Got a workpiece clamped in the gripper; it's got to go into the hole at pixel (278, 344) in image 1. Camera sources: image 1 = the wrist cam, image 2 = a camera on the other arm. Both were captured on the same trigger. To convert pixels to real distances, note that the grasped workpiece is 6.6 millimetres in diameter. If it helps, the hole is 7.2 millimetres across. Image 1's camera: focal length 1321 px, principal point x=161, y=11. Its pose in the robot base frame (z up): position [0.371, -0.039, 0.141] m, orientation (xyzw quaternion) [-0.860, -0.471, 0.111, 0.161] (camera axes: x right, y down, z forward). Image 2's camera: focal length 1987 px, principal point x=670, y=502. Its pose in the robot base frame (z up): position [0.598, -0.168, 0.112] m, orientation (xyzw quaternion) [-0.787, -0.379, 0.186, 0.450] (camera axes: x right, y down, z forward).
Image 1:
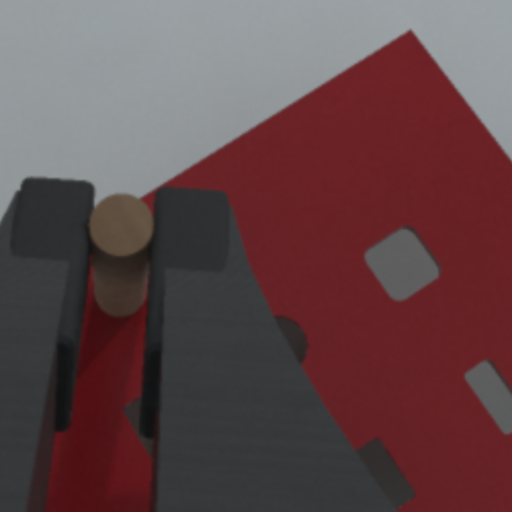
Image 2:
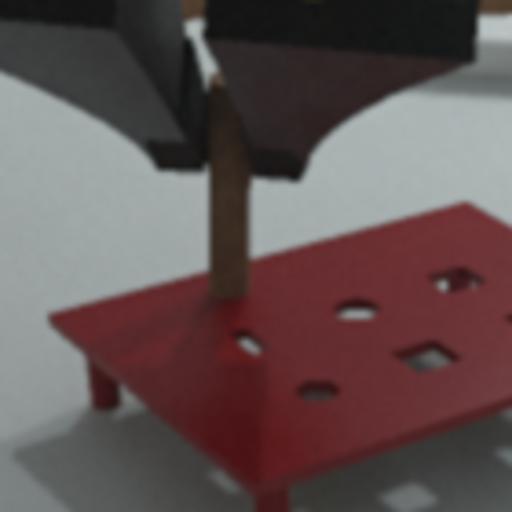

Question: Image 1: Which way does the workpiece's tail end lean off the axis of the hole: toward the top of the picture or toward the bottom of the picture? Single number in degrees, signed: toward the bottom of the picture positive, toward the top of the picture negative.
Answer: -1

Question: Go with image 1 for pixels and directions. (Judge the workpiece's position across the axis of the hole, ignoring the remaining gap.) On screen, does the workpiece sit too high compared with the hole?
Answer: Yes

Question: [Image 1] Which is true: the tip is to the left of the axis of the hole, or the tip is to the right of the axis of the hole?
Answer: left

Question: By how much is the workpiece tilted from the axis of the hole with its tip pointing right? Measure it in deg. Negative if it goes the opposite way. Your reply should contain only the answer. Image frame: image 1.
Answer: -4

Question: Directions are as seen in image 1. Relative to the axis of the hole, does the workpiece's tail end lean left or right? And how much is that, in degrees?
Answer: right, 4°
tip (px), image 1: x=120, y=290
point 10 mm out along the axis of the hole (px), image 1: x=282, y=332
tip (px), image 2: x=229, y=289
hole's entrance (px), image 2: x=356, y=308
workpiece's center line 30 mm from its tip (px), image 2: x=229, y=110
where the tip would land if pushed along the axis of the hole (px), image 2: x=229, y=292
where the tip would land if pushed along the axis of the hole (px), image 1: x=120, y=291

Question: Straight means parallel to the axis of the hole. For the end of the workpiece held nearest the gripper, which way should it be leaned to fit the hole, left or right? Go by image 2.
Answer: left

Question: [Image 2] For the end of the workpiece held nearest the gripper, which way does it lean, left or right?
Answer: right
